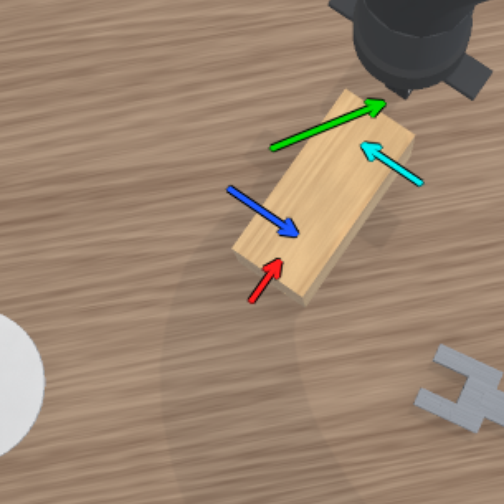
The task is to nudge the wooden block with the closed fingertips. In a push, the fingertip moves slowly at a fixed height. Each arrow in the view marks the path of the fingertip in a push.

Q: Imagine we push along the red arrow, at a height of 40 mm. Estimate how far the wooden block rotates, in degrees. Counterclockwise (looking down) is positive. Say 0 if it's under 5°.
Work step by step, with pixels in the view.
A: The push goes from [251, 300] to [278, 261].
In the view, it goes mostly up.
The center of mass is at [324, 200].
The push's line passes through the center of mass.
Pushing up, through the center of mass, slides it with almost no turn.
Answer: 0
